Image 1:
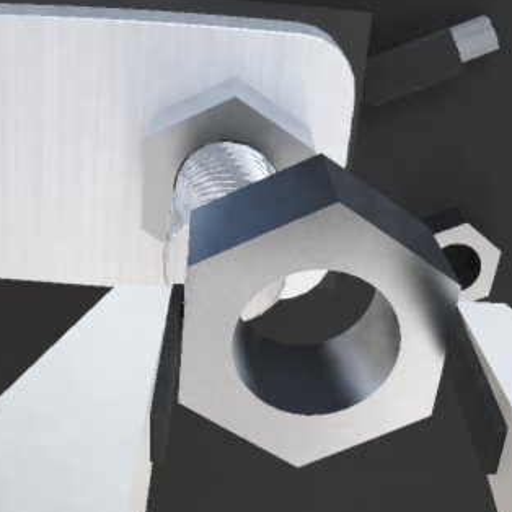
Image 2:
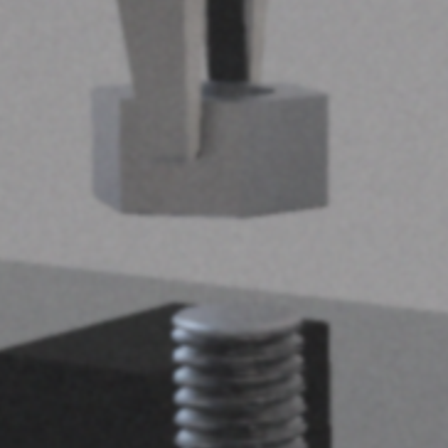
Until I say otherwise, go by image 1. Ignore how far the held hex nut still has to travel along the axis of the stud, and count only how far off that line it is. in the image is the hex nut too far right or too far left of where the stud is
too far right
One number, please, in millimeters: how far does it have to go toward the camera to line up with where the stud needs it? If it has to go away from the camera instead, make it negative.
-4.9 mm
